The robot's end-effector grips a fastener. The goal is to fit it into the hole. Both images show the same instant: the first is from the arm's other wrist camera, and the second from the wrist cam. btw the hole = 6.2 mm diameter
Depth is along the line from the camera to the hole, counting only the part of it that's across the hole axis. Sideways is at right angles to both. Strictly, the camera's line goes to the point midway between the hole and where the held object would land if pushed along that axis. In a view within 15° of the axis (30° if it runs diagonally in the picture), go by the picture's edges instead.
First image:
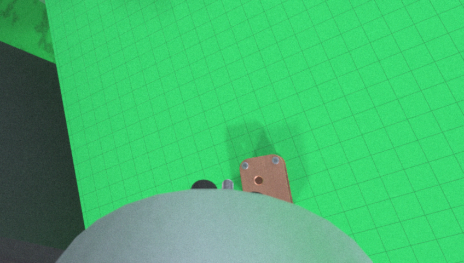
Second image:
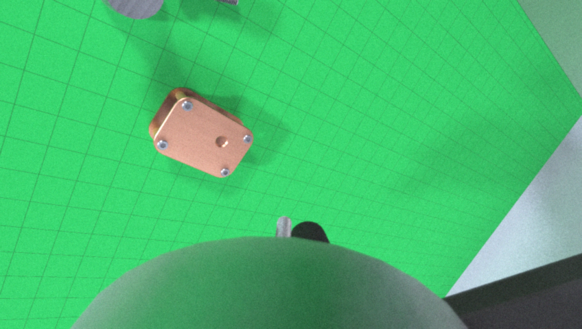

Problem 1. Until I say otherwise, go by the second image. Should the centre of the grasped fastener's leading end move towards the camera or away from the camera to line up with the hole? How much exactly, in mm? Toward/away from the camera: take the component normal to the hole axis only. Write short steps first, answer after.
Leading end at [284, 222], hole at [221, 141]
Gap along the axis ≈ 79.6 mm
Pushed straight in, it lands at [223, 141]
Its miss has a component of 1.1 px away from the camera
Scale that way ≈ 1.49 px/mm
Offset = 1.1 / 1.49 = 0.7 mm
Answer: 0.7 mm towards
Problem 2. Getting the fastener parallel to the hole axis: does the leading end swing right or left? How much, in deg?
20° left
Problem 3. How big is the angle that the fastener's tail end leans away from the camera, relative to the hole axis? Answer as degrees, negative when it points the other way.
-25
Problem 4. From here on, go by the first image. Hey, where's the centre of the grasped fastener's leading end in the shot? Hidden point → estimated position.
[227, 184]
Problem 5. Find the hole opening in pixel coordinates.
[258, 180]
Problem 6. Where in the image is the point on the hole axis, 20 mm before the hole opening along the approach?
[253, 181]
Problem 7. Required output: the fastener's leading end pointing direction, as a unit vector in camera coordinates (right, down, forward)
[0.03, -0.34, 0.94]
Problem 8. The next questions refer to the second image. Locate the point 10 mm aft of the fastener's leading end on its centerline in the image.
[283, 235]
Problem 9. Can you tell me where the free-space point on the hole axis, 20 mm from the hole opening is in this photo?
[233, 156]
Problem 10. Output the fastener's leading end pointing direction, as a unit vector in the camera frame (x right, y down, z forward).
[0.03, -0.34, 0.94]
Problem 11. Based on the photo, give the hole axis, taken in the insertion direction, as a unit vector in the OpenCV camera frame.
[-0.47, -0.46, 0.75]
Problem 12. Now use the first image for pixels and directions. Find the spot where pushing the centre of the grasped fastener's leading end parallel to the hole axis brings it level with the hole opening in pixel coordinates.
[257, 179]
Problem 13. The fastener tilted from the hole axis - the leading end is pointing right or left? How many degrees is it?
Unclear from this view: probably between 22° left and 15° right. A closer look or another angle would help.
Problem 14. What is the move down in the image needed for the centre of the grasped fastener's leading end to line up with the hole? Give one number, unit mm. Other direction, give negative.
0.9
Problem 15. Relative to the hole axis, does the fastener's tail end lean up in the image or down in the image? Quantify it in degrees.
Unclear from this view: probably between 17° down and 57° down. A closer look or another angle would help.
